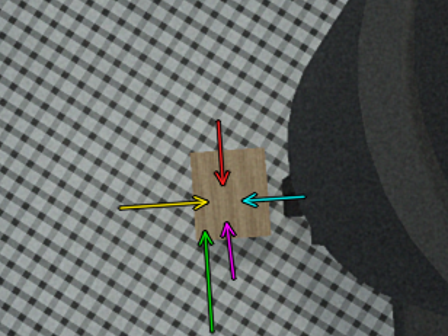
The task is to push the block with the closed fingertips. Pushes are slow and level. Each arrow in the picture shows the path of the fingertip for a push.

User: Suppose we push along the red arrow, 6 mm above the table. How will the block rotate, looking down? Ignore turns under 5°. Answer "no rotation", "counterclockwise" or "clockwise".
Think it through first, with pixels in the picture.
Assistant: The push goes from [218, 121] to [222, 184].
In the picture, it goes mostly down.
The center of mass is at [226, 198].
The push's line passes through the center of mass.
Pushing down, through the center of mass, slides it with almost no turn.
Answer: no rotation
